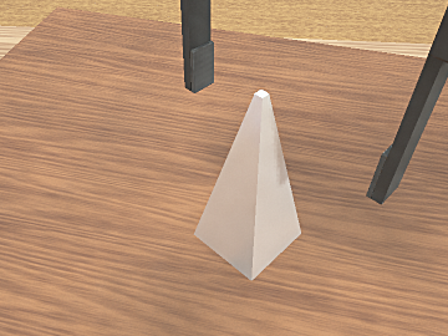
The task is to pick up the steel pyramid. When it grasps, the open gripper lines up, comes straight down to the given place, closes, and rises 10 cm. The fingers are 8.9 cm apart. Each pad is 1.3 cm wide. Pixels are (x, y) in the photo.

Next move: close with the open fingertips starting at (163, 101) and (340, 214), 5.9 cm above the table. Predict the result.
It's held firmly, and lifts cleanly.
